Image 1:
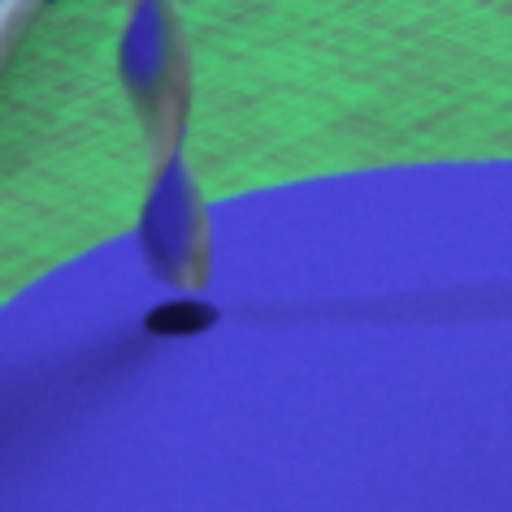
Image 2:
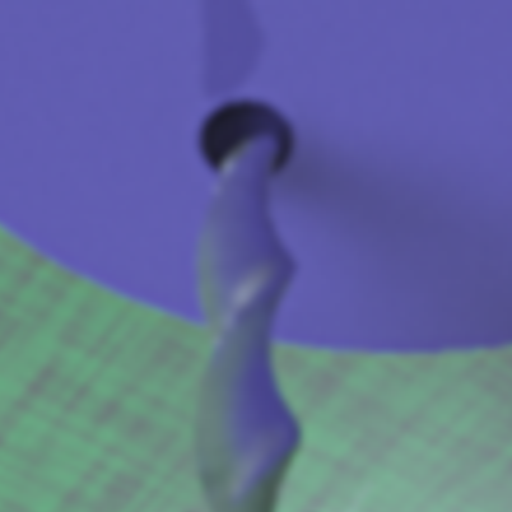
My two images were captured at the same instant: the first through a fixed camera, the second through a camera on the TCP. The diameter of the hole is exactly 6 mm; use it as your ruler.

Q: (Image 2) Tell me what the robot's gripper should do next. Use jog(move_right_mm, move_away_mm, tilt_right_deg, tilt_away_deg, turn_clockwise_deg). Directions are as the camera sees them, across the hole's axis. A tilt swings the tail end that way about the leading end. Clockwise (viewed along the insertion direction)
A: jog(0.0, 0.1, 0, 0, 0)
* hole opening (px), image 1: (181, 317)
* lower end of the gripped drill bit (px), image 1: (178, 278)
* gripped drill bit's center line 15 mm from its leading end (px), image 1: (158, 101)
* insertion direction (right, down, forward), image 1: [0.11, 0.95, 0.30]
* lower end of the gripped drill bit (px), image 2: (245, 171)
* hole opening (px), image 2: (246, 141)
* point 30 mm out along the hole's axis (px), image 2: (245, 466)
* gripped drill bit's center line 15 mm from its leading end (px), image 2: (247, 325)
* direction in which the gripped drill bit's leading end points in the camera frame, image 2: [-0.01, -0.71, 0.70]
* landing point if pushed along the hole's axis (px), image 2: (245, 139)
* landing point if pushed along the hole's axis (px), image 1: (183, 317)
